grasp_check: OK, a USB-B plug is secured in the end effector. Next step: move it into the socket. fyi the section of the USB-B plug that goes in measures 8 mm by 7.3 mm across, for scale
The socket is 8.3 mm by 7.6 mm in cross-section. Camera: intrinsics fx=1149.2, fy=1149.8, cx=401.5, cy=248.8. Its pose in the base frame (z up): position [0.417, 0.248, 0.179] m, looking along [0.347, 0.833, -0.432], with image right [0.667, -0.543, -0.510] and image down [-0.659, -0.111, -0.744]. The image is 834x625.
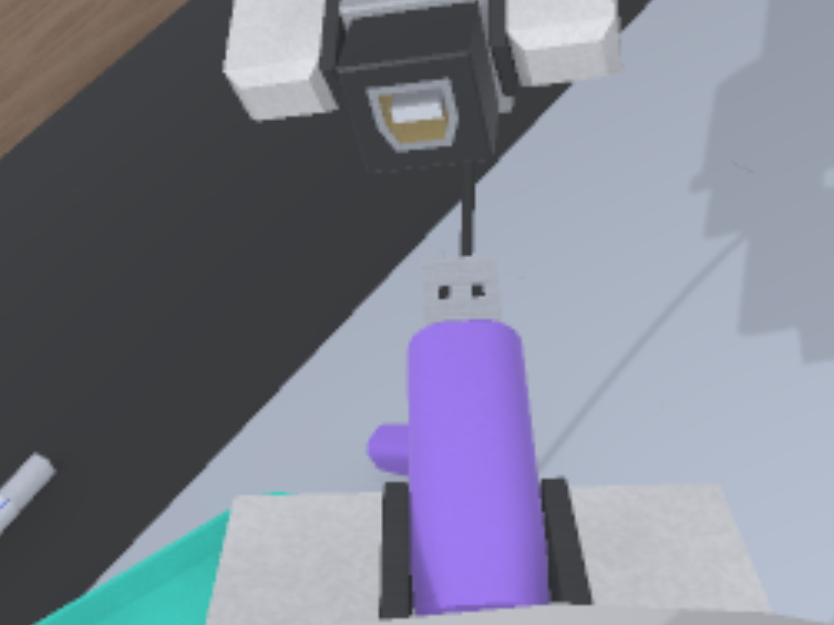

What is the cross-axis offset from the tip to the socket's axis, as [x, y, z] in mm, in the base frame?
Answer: [-3.4, 3.0, 7.7]
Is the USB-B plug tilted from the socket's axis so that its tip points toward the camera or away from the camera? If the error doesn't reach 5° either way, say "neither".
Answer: neither
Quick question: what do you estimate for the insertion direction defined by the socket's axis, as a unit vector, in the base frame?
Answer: [0.77, 0.63, 0.09]
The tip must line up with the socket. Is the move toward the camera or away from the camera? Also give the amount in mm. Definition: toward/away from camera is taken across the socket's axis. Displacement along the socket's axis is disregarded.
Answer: toward, 3.3 mm
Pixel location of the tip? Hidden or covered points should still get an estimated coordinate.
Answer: [460, 279]
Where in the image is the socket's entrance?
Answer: [416, 116]
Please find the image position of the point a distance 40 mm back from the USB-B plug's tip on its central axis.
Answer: [481, 600]
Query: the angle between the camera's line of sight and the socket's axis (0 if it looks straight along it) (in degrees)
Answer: 34°
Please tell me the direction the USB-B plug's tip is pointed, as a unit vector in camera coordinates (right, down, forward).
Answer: [-0.01, -0.67, 0.75]
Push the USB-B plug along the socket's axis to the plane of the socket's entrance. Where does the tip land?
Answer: [476, 148]
